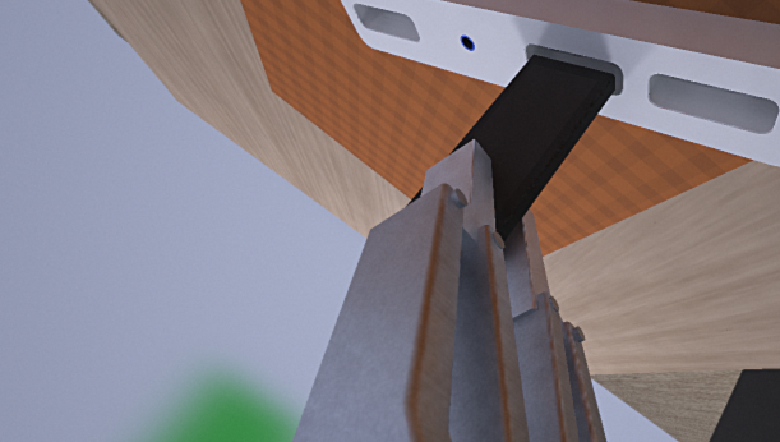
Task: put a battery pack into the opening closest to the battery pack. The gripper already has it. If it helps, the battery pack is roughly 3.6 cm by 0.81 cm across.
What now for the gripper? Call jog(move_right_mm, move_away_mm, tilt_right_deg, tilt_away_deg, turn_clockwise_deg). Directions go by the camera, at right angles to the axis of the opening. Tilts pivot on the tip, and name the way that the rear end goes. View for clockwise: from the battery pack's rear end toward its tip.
jog(-0.9, -0.9, 0, 0, 0)
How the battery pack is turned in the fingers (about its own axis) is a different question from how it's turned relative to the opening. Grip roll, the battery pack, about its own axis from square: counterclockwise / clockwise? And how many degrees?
clockwise, 27 degrees
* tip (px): (572, 72)
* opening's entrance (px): (571, 69)
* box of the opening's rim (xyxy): [523, 42, 622, 96]
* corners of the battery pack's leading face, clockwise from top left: (531, 53), (615, 74), (615, 91), (535, 70)
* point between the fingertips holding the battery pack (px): (482, 193)
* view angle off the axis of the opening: 50 degrees
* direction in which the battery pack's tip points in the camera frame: [0.56, -0.76, 0.32]
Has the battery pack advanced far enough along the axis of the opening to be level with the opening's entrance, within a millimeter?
yes
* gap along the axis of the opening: 0.2 mm
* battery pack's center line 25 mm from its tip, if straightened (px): (538, 116)
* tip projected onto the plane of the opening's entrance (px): (572, 72)
